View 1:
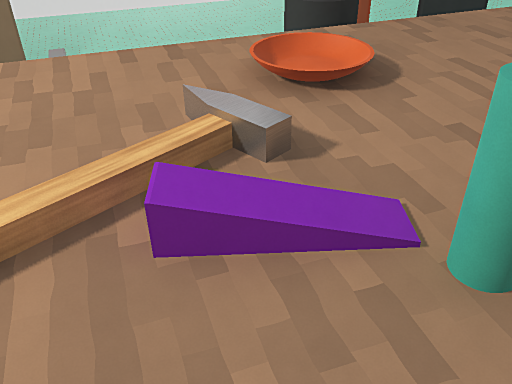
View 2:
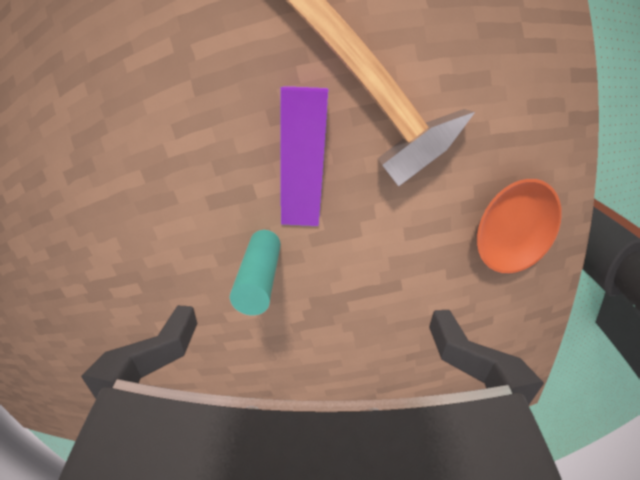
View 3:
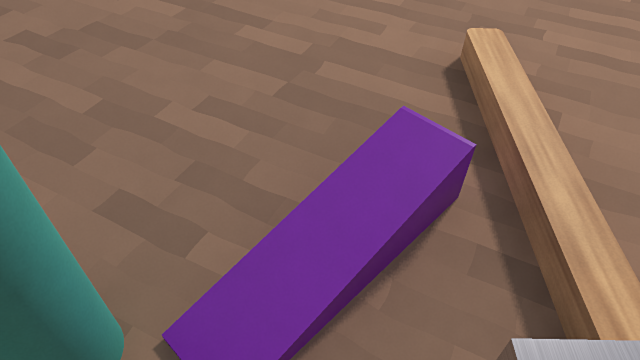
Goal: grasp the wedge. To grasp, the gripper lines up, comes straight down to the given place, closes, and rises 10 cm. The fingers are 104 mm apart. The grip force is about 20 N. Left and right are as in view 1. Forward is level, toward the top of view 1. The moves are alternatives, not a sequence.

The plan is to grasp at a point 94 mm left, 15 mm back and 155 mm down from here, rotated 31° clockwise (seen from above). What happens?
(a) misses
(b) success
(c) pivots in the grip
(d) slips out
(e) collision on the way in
d

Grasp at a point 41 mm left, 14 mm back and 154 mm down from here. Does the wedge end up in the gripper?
Yes

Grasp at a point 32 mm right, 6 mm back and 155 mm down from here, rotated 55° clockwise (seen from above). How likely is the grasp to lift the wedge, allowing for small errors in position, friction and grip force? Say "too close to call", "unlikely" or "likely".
unlikely

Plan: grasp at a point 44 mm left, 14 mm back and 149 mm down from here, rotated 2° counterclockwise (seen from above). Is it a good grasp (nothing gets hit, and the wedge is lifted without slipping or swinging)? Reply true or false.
true

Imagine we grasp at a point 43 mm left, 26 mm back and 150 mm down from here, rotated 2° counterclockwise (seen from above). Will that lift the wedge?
Yes

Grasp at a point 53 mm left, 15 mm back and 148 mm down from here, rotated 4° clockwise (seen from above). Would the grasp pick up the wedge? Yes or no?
Yes

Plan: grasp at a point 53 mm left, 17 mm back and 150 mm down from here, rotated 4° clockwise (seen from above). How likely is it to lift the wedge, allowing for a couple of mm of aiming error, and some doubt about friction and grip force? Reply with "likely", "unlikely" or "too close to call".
likely

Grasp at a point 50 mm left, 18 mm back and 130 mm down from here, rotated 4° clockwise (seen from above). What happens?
The fingers miss it, and close on air.

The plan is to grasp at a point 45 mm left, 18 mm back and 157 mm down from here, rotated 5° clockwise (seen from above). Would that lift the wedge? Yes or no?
Yes
